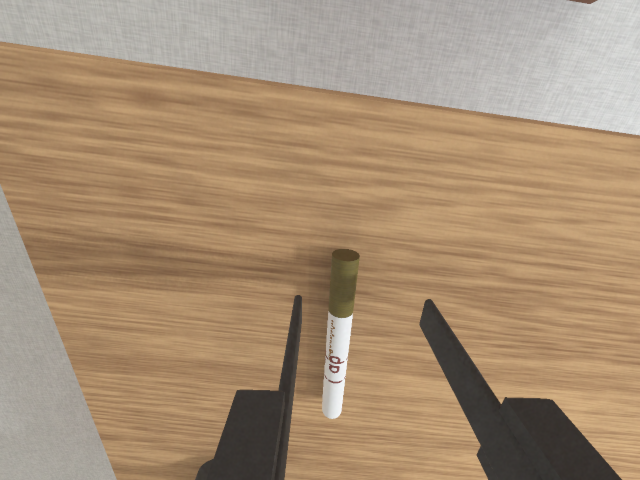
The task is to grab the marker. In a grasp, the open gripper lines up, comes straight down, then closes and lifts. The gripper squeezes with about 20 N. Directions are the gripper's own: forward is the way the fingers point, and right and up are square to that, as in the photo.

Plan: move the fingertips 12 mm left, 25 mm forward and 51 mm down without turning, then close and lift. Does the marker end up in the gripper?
Yes

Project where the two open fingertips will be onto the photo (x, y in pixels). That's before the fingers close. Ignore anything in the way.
[287, 343] and [376, 345]

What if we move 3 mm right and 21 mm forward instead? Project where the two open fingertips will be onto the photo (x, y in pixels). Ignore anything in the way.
[310, 285] and [413, 288]
